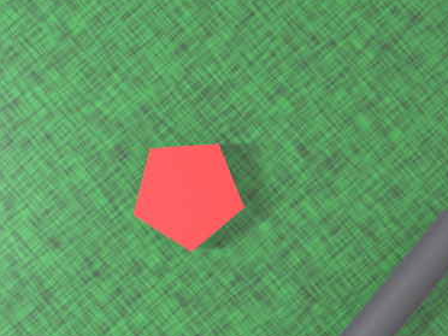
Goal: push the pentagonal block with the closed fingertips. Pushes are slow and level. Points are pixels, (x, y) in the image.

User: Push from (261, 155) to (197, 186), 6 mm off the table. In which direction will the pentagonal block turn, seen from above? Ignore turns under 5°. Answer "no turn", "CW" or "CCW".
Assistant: no turn
